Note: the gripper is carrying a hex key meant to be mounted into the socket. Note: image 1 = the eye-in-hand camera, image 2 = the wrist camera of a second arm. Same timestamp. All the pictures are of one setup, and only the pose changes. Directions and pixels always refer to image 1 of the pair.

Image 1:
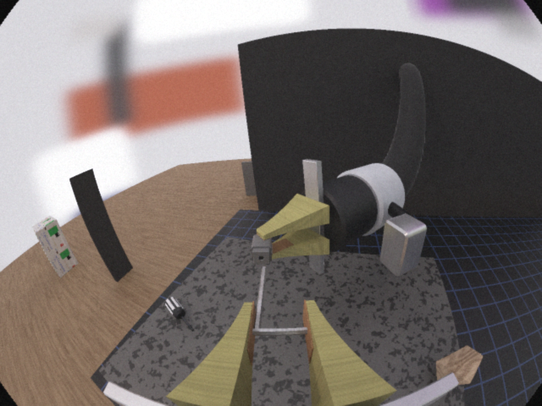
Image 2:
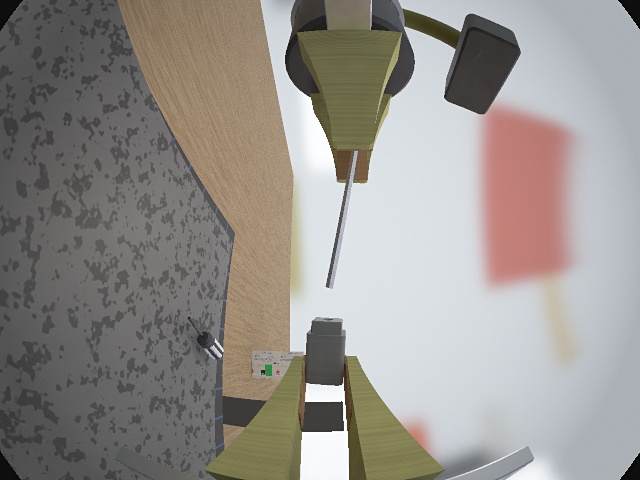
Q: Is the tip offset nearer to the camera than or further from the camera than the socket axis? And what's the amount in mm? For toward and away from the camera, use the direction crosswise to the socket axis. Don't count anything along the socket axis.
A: 0.4 mm nearer

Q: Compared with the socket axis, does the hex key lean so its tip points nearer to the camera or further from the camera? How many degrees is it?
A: 9° further

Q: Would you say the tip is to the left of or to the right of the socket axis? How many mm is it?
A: 2.7 mm right

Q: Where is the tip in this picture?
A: (264, 268)

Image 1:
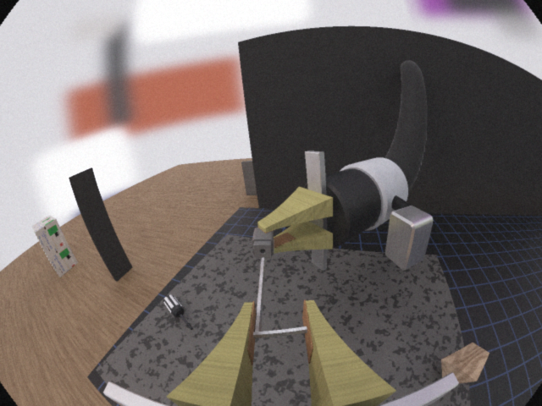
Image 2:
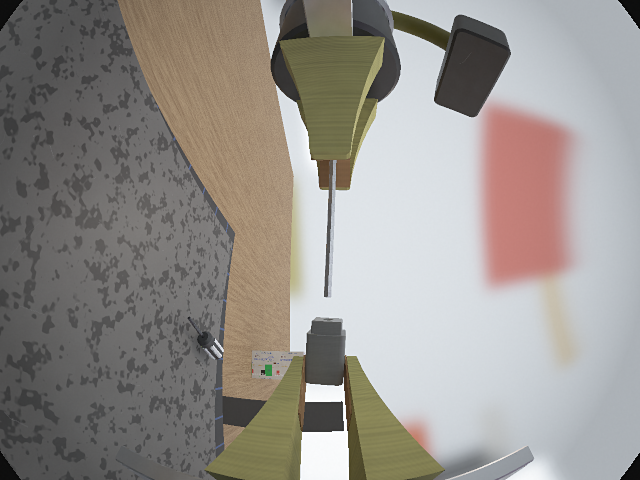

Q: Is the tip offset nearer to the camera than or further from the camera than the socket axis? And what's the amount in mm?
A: 0.4 mm further

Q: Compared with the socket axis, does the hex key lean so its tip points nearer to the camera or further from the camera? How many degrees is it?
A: 0°

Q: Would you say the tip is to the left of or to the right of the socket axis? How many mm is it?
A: 1.0 mm right

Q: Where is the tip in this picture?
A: (263, 259)

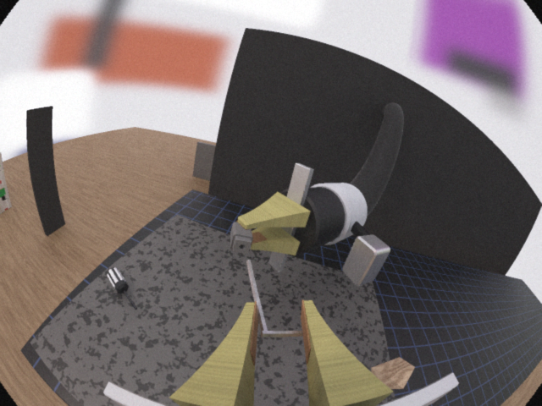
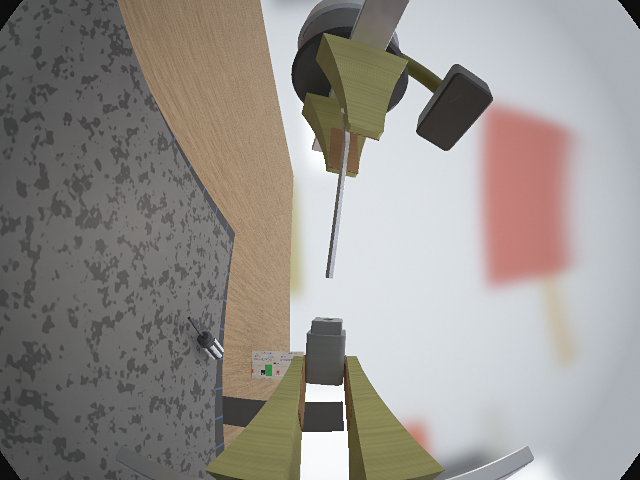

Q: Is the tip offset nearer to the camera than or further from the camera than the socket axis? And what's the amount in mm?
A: 1.2 mm further

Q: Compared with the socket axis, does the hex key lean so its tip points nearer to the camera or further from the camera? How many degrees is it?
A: 5° further

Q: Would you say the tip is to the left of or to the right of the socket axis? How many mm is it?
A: 3.1 mm right

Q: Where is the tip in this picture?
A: (248, 261)

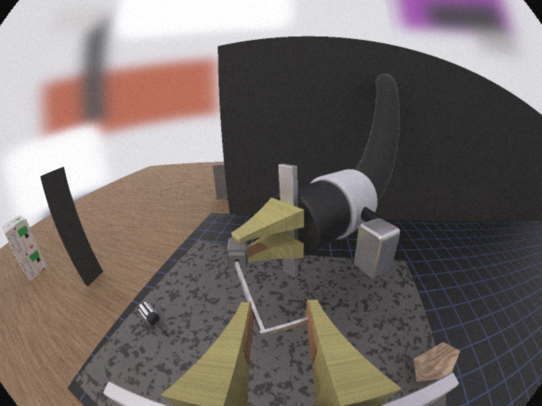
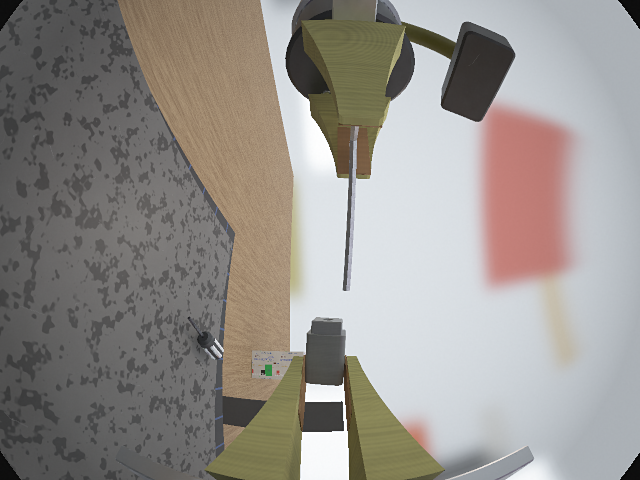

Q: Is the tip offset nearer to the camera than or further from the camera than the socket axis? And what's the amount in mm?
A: 6.3 mm nearer

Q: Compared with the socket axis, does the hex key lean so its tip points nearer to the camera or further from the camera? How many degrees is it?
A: 3° further

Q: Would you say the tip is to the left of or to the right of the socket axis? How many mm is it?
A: 0.2 mm left

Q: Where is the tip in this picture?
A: (236, 263)
